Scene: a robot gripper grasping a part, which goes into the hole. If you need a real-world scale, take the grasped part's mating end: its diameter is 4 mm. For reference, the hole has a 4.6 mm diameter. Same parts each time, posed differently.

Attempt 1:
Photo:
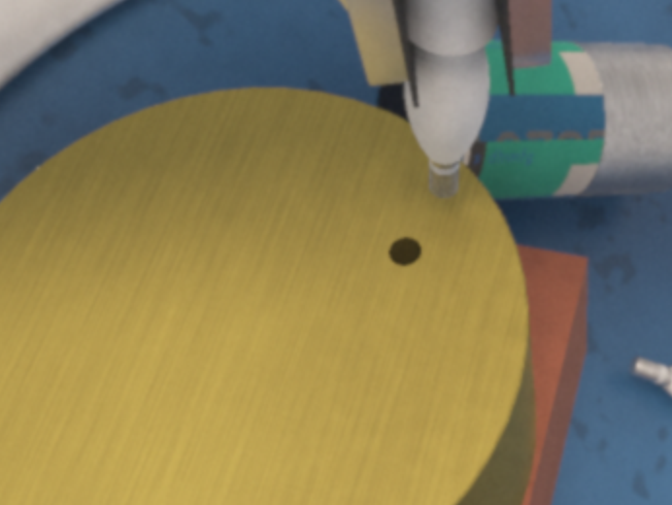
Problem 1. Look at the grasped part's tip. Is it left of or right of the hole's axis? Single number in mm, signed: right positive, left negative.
7
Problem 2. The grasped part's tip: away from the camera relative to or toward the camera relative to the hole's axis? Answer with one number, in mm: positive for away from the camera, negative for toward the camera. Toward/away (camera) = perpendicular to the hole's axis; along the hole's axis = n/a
6
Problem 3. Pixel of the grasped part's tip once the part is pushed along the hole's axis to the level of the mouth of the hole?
(447, 208)

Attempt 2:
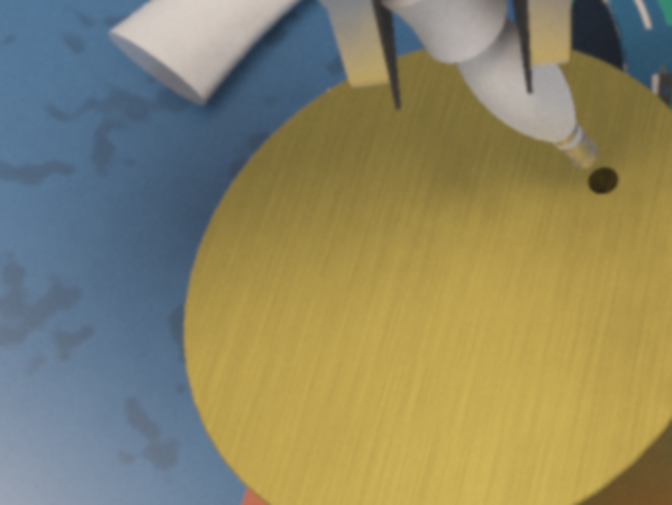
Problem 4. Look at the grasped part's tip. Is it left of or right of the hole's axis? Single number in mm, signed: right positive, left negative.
-1
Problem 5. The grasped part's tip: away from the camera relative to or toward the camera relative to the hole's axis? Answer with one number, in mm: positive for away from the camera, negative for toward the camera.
0
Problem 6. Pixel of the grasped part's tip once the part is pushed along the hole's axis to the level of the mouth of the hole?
(596, 185)

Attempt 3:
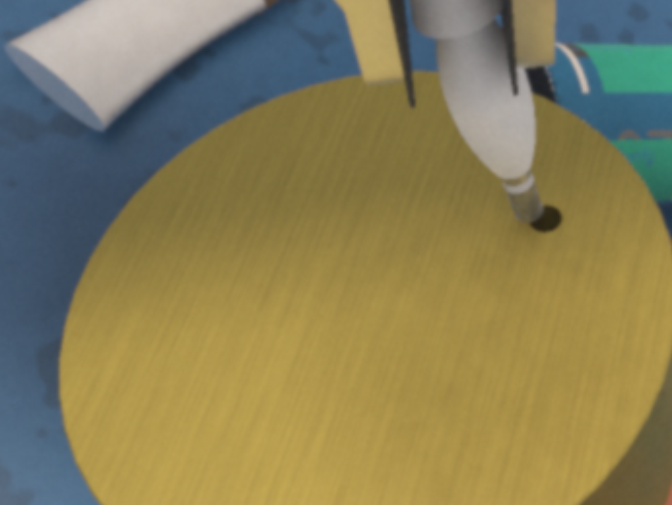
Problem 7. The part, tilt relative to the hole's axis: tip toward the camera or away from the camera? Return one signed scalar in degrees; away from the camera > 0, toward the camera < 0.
-9
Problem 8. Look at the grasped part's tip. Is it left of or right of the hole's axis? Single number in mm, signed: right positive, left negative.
-2
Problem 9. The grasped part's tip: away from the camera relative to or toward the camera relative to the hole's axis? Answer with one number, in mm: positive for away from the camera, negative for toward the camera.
1
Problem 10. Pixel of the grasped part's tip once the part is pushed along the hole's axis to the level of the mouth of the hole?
(529, 214)

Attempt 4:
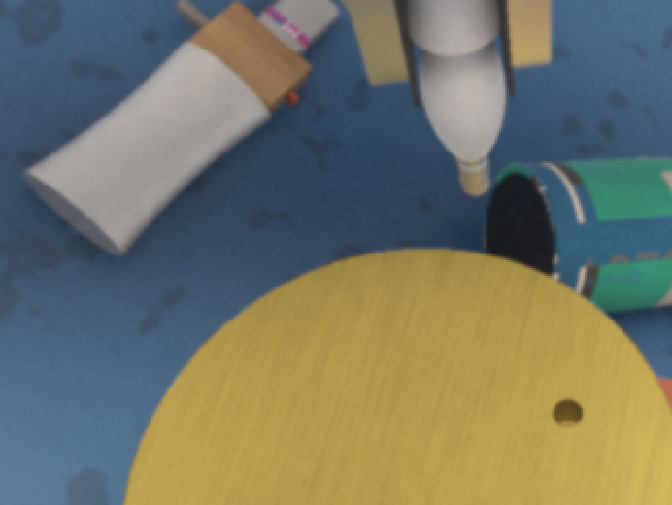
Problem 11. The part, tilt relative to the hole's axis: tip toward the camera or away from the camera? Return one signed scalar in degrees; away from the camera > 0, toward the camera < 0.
0
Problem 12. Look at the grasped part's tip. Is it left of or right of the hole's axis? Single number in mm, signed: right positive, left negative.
-10
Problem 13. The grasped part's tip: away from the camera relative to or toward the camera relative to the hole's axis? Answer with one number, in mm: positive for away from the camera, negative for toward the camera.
24
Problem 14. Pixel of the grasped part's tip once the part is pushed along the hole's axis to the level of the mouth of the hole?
(488, 276)

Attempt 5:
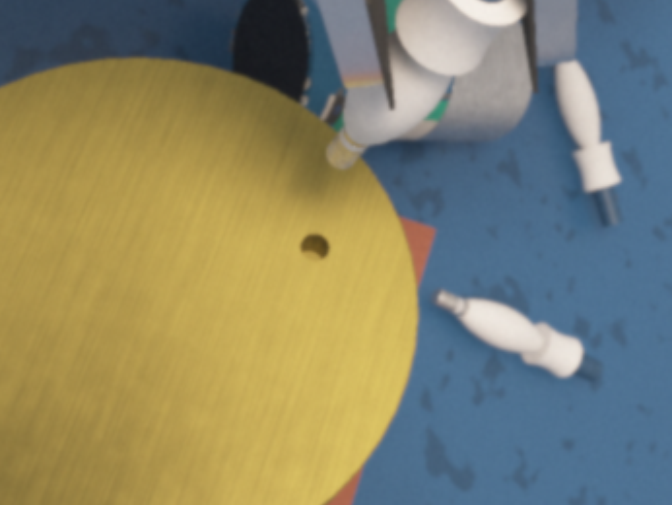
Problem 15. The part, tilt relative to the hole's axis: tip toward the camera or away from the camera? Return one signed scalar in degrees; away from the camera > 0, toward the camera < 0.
-6
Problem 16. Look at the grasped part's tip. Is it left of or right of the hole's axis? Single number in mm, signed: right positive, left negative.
-1
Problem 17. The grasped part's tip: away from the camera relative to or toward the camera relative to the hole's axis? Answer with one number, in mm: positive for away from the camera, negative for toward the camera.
3
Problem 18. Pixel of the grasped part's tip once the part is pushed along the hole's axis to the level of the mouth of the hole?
(314, 230)

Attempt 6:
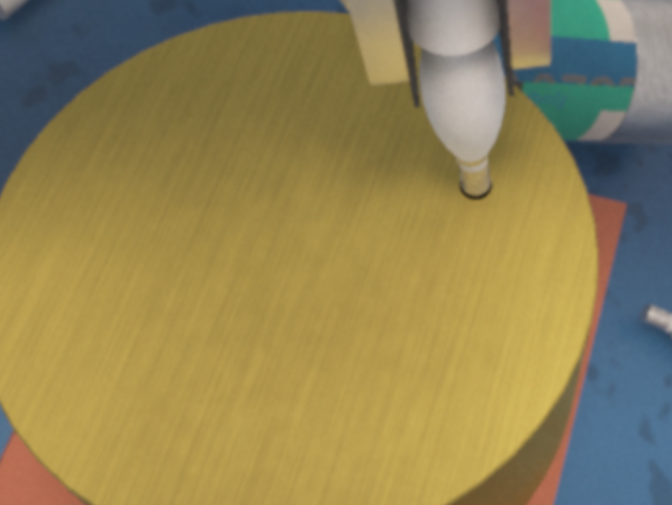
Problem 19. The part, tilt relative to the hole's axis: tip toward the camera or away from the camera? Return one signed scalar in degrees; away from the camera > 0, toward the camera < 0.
-3
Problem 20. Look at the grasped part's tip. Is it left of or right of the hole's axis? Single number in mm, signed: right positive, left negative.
0
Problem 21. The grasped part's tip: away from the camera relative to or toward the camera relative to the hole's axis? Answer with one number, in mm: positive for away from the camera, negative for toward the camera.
0
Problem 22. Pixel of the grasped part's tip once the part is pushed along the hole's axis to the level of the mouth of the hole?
(475, 187)

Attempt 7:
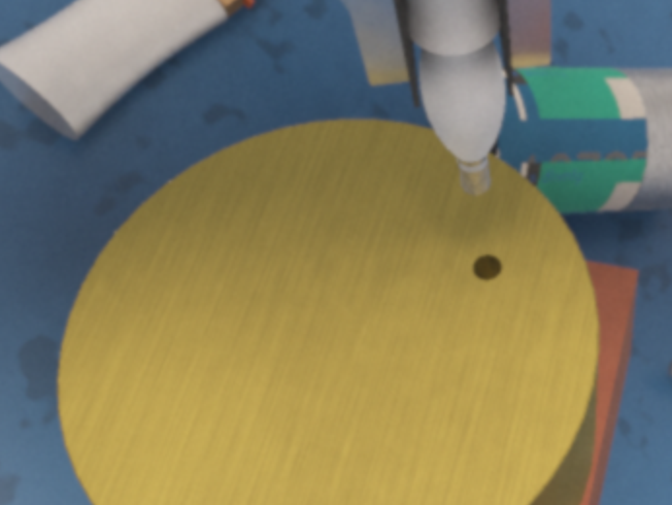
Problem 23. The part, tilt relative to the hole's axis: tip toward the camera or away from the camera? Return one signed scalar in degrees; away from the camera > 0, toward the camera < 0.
0
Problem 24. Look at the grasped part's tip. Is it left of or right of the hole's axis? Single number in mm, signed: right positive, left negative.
0
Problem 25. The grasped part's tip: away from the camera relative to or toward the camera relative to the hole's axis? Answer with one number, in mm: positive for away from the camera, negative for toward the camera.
0
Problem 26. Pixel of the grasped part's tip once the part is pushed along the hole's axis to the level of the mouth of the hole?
(487, 267)

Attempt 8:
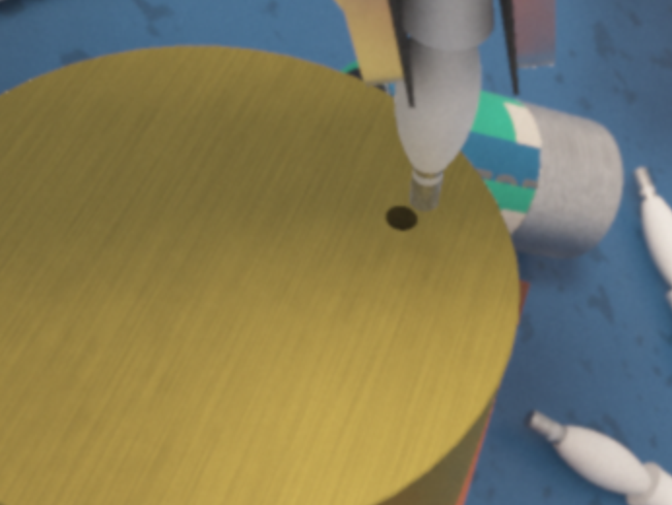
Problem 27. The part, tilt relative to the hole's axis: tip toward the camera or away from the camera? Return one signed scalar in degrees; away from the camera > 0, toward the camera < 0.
3
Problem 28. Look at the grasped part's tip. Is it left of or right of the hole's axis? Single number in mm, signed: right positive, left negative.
3
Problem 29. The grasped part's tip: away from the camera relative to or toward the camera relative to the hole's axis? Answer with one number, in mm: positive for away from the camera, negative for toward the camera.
-1
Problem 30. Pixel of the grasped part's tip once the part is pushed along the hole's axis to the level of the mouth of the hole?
(418, 228)
